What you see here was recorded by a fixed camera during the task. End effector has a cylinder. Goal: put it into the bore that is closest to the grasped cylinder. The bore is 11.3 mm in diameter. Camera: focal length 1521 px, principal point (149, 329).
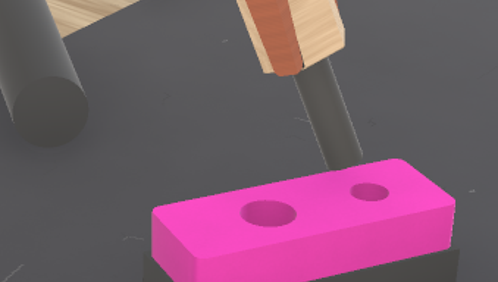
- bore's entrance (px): (369, 192)
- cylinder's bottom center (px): (344, 160)
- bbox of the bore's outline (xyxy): [349, 183, 389, 201]
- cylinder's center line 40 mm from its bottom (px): (298, 35)
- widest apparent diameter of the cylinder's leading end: 38 px
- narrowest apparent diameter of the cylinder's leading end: 15 px
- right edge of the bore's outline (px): (389, 193)
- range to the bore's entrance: 43.9 cm
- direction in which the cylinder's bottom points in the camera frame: [0.37, 0.81, 0.45]
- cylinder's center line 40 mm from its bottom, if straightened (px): (355, 28)
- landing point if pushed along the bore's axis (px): (343, 181)
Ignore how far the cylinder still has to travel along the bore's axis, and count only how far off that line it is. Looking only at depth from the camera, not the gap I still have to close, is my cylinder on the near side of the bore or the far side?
It's on the far side.
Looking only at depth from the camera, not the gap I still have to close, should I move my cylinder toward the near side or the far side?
Toward the near side.
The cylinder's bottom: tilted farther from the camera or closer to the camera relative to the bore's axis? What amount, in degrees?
0°
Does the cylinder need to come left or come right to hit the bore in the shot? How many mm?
Right, 8 mm
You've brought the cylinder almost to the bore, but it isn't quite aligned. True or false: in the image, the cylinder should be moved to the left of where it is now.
False
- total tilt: 23°
